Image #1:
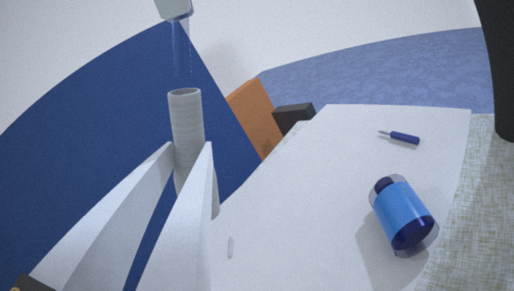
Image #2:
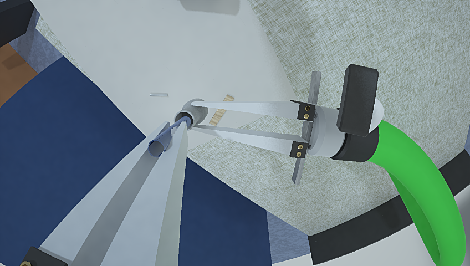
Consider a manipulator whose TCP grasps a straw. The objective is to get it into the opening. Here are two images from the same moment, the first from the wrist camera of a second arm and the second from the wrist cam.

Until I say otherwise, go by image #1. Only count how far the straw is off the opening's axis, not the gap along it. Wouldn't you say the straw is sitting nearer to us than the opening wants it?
Yes

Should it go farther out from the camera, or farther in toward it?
Farther out from the camera, 3 mm.

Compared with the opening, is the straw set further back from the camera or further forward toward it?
Further forward
